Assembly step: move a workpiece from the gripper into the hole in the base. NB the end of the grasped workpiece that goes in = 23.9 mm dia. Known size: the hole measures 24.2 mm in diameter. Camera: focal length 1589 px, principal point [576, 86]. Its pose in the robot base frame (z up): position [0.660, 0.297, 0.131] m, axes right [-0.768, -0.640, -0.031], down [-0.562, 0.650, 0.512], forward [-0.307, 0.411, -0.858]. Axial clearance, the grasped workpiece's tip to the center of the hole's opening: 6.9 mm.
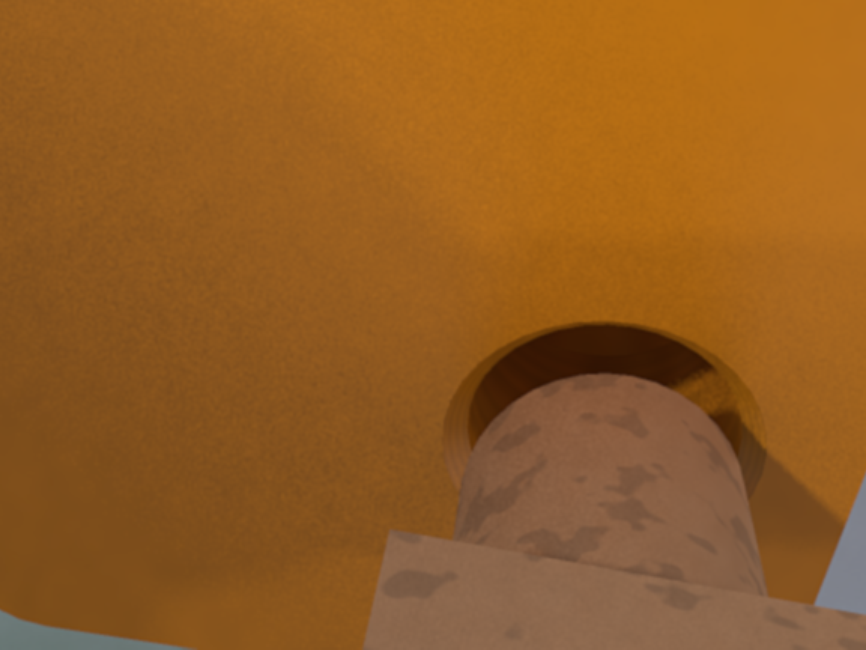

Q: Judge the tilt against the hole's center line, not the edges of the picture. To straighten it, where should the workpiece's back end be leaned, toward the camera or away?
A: It should be leaned away from the camera.

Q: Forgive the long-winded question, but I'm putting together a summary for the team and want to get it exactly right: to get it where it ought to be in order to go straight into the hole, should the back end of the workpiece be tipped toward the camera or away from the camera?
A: Away

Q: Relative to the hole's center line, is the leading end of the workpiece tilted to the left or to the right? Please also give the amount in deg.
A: Left, 1.6°

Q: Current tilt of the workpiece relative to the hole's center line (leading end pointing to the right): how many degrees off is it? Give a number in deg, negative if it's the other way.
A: -1.6

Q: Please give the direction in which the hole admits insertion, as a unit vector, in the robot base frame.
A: [0.00, 0.00, -1.00]

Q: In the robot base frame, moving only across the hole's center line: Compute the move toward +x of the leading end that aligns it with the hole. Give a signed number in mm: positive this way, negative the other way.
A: 0.0

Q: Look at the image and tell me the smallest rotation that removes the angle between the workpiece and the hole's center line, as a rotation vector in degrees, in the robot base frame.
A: [-14, -10, 0]

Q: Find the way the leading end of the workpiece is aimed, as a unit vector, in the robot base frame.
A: [-0.17, 0.25, -0.95]

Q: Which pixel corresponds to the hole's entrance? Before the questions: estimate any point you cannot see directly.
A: [604, 448]

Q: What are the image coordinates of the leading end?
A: [602, 507]

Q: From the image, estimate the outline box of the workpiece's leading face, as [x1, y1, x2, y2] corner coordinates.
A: [459, 374, 745, 634]

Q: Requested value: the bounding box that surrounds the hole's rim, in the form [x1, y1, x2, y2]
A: [465, 340, 742, 546]

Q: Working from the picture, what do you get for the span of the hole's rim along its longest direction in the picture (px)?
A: 278 px

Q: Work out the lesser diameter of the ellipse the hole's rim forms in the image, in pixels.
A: 206 px

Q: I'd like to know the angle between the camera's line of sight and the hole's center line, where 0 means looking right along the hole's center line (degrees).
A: 43.6°

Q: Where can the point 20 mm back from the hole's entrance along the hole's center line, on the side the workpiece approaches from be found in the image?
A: [599, 634]

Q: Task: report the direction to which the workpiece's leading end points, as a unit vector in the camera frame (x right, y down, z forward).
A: [0.00, -0.23, 0.97]

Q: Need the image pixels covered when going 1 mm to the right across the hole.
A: 11.5

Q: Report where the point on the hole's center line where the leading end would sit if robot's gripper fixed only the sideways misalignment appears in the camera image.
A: [602, 506]

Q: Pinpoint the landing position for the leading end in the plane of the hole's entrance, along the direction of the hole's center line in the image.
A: [603, 448]
